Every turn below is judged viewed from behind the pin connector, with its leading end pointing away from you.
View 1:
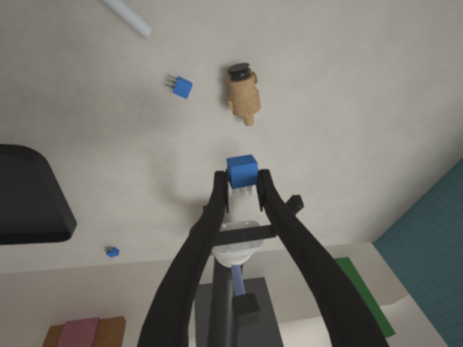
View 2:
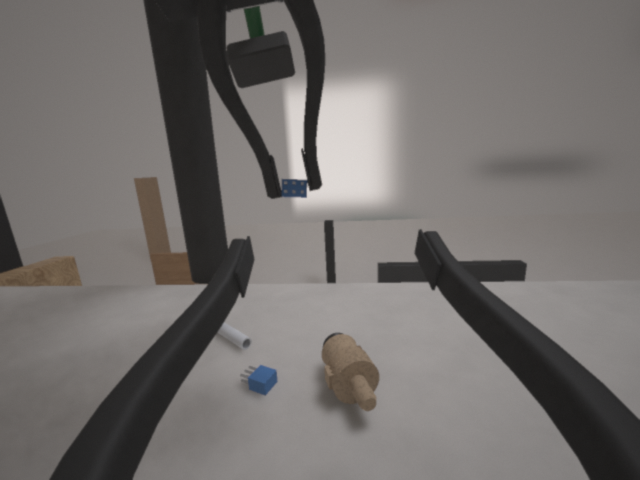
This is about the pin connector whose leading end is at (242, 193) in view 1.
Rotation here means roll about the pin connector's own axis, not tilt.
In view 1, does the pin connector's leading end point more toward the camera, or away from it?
away

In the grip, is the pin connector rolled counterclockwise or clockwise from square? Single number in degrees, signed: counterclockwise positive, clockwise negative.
+13

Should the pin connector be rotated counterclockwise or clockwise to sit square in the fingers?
clockwise
